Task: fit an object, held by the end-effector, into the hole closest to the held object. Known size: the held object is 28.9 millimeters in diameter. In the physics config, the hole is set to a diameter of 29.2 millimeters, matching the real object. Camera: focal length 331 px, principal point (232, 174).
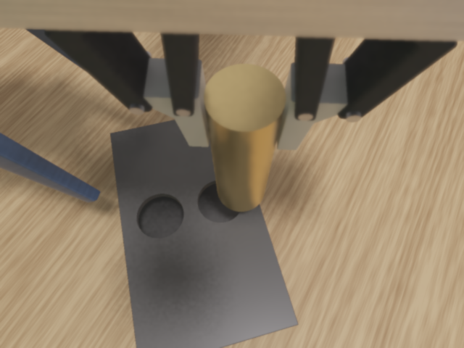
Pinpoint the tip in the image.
(241, 188)
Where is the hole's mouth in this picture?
(220, 200)
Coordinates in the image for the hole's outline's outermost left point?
(197, 200)
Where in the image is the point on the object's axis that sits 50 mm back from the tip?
(242, 150)
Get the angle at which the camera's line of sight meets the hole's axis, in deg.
22°
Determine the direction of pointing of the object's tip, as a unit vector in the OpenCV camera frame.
[0.01, 0.40, 0.92]
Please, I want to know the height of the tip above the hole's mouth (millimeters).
12.4 mm
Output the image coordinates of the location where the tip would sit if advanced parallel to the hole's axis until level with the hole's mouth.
(240, 196)
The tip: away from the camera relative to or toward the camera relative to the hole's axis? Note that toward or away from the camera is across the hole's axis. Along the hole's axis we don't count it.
Away
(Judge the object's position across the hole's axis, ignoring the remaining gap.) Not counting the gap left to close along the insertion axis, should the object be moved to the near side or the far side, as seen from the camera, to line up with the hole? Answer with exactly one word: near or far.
near
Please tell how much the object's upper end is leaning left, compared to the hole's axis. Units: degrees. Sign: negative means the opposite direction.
1
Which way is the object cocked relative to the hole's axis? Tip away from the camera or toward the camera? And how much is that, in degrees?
Away, 3°
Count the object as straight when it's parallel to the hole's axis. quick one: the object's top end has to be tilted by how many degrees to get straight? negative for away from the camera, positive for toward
-3°
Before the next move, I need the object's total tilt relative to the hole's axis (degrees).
3°
